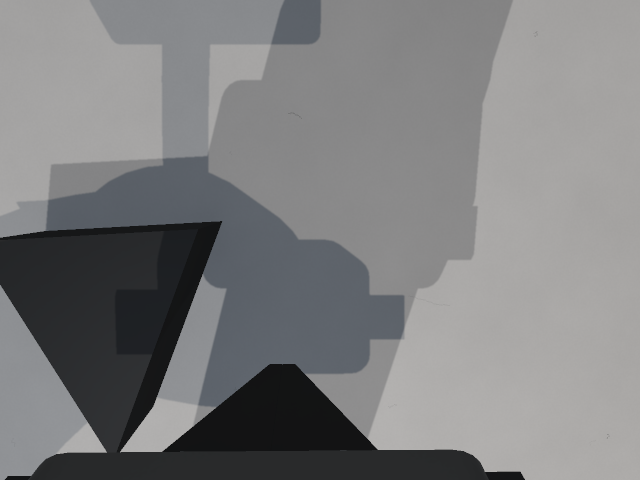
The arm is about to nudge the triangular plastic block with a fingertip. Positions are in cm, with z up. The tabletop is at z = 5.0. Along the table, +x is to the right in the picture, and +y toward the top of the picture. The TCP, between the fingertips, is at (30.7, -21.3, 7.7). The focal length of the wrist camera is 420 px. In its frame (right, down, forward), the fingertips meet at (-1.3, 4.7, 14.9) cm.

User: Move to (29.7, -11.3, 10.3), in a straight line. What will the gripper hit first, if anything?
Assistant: Nothing

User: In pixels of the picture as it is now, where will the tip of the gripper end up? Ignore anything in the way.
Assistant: (231, 51)

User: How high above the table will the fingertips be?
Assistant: 5.3 cm
